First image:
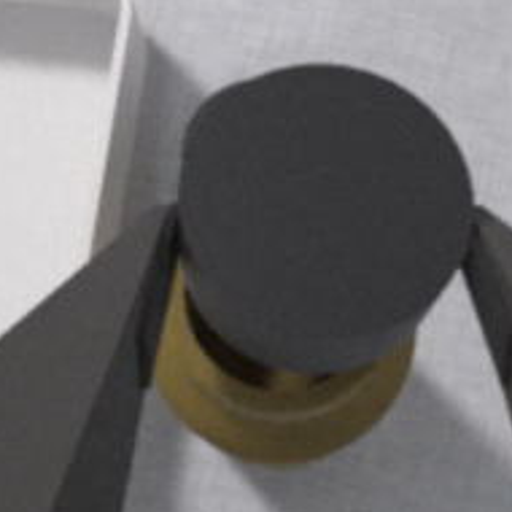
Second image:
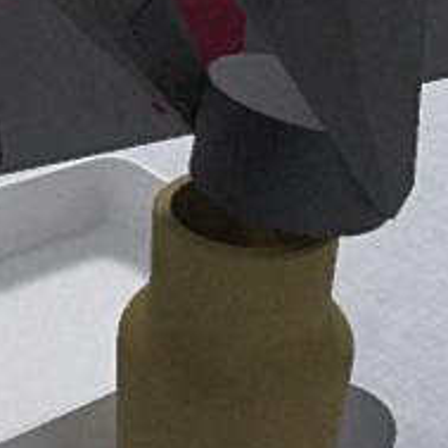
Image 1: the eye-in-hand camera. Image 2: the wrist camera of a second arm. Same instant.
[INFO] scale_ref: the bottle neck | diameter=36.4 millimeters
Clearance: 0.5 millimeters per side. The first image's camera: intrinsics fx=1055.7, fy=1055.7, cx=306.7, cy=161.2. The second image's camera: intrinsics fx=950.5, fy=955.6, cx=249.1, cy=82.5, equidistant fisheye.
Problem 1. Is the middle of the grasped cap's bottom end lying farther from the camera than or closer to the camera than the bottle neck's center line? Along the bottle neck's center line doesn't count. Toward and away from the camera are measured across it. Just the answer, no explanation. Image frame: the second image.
farther
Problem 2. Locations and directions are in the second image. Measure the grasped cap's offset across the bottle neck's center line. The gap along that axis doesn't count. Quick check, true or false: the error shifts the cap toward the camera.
False
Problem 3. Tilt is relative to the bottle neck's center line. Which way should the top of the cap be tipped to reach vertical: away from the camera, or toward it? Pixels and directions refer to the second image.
toward
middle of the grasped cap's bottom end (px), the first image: (312, 243)
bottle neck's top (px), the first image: (281, 291)
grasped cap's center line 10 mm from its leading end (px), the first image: (320, 219)
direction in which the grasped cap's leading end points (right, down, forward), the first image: [-0.10, 0.41, 0.91]
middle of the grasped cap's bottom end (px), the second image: (290, 186)
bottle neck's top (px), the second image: (247, 207)
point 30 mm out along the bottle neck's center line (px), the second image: (260, 59)
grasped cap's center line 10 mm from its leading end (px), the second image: (302, 139)
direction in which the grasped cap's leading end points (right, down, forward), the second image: [-0.21, 0.93, 0.31]
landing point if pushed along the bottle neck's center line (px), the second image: (288, 204)
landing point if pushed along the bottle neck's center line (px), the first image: (311, 248)
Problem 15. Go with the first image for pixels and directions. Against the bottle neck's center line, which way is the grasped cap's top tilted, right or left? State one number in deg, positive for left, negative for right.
-4
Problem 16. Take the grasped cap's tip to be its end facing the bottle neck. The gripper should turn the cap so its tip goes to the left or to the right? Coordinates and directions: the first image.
So the tip goes to the right.
